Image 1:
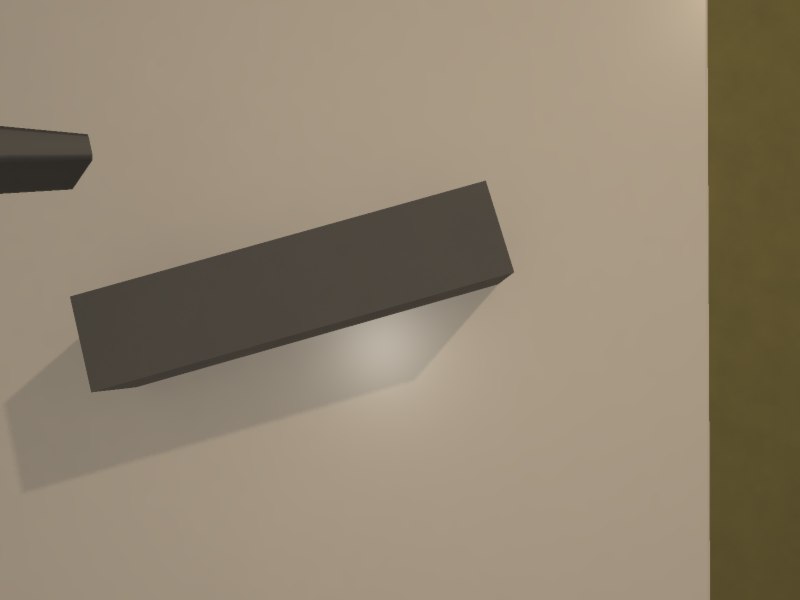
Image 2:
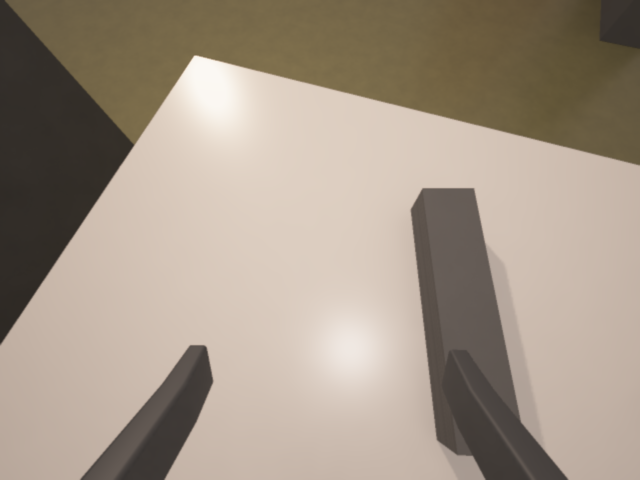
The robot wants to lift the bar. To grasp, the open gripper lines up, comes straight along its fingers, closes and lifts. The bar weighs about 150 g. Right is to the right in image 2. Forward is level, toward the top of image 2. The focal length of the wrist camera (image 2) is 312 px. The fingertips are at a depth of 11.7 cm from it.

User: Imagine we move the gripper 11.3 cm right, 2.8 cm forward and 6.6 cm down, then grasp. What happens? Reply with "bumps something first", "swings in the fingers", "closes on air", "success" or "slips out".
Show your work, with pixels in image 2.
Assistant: Open fingertips: (441, 313) and (590, 315)
Their height above the table: 2.1 cm
Way in: a finger hits the bar at (444, 354).
Answer: bumps something first

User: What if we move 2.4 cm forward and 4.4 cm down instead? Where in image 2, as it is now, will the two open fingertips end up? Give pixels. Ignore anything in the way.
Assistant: (244, 316) and (409, 318)

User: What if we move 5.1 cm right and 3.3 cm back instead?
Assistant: (349, 471) and (616, 479)
